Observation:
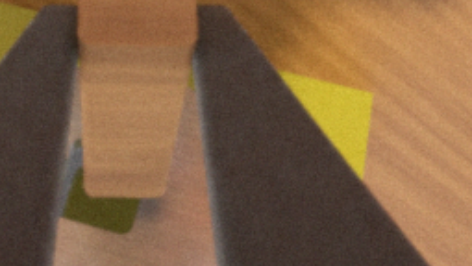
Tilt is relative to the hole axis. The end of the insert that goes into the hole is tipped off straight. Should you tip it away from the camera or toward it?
toward

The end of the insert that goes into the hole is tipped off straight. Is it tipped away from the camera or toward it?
away

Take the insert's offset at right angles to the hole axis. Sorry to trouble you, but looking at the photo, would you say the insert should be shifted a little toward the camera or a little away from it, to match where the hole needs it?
toward

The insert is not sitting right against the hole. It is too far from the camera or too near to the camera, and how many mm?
Too far from the camera, by 2.9 mm.

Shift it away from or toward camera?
Toward

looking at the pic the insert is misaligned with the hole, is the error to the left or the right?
to the right

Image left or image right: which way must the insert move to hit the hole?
Image left

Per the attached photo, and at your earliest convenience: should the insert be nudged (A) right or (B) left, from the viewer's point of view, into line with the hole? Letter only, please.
B

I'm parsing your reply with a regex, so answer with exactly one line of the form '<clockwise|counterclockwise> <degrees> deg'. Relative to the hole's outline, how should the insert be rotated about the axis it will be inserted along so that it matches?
clockwise 15.3 deg
